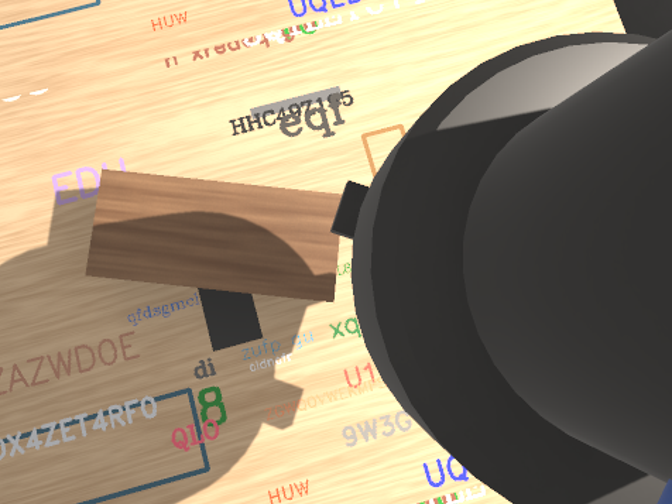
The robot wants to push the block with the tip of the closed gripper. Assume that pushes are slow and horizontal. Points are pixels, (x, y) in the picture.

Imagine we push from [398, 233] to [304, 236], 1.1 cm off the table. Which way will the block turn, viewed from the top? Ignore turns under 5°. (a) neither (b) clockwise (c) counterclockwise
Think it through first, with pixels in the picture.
In the picture, it goes mostly left.
The center of mass is at [219, 238].
The push's line passes through the center of mass.
Pushing left, through the center of mass, slides it with almost no turn.
Answer: a
